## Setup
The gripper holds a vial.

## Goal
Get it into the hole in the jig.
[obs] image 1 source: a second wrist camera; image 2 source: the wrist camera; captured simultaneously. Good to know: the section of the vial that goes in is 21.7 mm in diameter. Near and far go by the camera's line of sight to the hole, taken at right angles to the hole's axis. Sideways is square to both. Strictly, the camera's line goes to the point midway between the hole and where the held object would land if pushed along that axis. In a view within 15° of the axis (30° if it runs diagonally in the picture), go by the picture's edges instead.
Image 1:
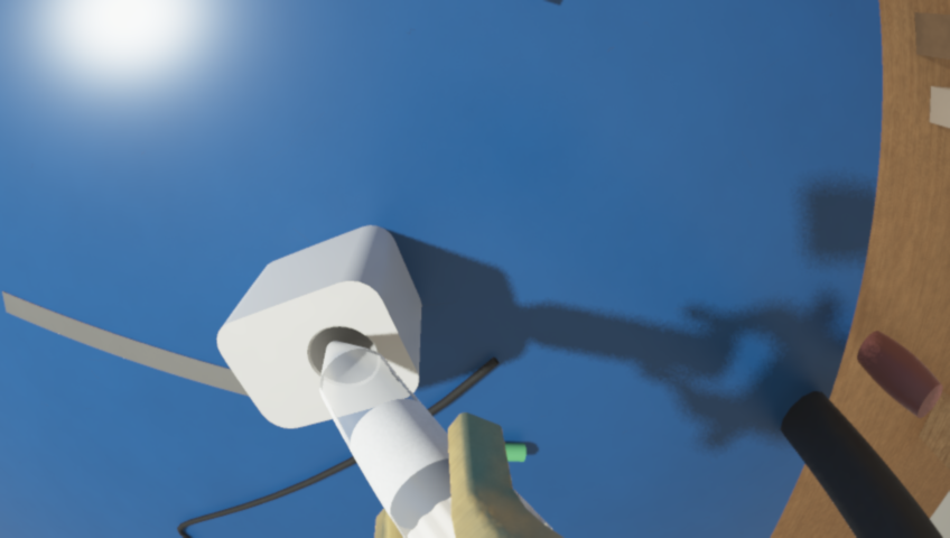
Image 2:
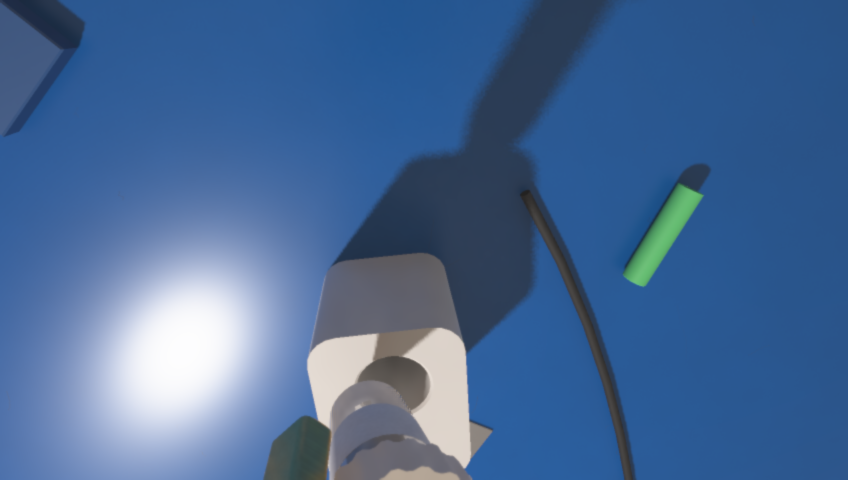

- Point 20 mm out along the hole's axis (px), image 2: (395, 434)
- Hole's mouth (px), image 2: (393, 387)
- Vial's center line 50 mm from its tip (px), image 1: (401, 448)
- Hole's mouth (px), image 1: (343, 357)
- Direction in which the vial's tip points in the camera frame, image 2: [-0.19, 0.06, 0.98]
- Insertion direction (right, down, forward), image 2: [-0.08, -0.41, 0.91]
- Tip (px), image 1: (334, 348)
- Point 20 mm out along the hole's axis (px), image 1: (333, 394)
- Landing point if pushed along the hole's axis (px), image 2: (364, 383)
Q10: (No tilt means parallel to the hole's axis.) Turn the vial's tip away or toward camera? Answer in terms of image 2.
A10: toward
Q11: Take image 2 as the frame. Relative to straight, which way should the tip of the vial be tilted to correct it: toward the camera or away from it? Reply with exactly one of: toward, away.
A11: toward
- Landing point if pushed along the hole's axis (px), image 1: (339, 333)
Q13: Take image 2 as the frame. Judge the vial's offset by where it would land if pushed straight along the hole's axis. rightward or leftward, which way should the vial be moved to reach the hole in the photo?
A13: rightward
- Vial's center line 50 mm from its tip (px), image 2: (381, 461)
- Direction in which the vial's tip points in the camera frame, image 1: [-0.54, -0.35, 0.76]
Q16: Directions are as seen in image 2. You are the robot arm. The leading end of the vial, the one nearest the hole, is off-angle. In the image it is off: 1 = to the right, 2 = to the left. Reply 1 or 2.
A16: 2
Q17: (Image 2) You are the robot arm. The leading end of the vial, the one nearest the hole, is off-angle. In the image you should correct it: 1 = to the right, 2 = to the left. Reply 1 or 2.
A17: 1
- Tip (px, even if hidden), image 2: (363, 402)
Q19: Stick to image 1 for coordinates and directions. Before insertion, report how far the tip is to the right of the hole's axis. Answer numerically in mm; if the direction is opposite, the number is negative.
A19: -4
